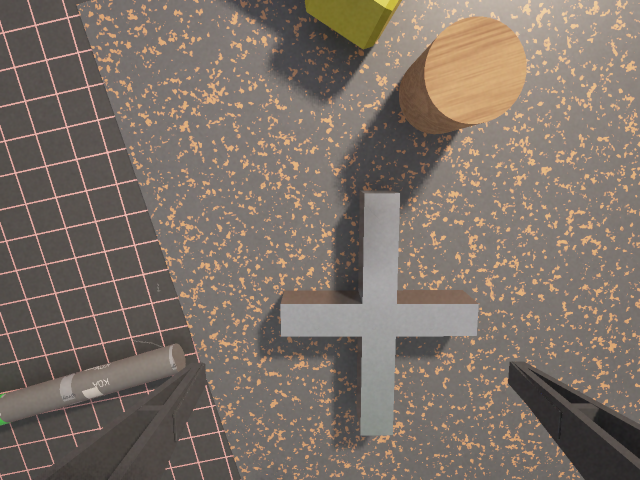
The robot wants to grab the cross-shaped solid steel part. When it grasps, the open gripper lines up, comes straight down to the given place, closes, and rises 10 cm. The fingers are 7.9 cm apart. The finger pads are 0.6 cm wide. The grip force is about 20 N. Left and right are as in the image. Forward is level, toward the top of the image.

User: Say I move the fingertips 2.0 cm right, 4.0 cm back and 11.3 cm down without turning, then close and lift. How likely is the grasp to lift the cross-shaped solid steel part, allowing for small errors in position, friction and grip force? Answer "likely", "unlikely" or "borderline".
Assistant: likely
